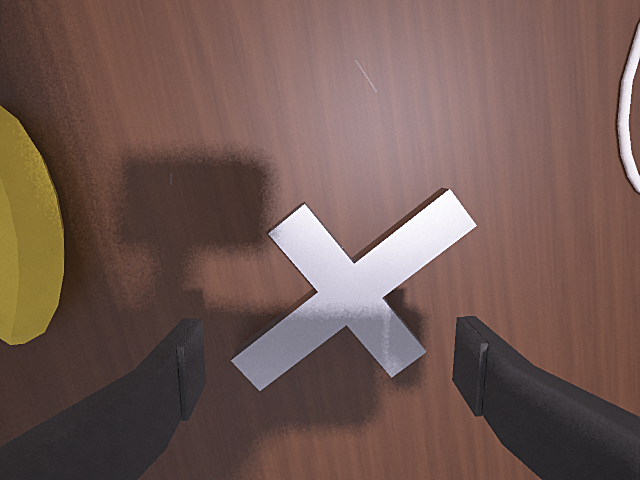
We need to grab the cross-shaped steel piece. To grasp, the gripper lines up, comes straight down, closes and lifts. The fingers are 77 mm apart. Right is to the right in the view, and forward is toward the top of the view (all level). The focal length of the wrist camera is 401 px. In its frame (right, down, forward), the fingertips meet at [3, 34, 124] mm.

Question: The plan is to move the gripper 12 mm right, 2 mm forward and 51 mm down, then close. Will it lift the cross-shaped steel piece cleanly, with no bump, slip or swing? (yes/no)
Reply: yes

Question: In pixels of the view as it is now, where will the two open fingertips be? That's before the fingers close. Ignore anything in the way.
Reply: [263, 291] and [441, 290]

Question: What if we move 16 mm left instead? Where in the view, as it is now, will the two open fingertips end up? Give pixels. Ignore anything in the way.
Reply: [153, 351] and [403, 349]

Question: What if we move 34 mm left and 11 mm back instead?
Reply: [97, 385] and [345, 382]

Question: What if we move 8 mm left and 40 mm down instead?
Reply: [209, 304] and [399, 303]

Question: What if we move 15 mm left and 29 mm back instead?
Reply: [164, 436] and [403, 432]

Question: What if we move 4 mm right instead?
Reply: [218, 351] and [467, 348]

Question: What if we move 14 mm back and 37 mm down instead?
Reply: [230, 341] and [420, 339]
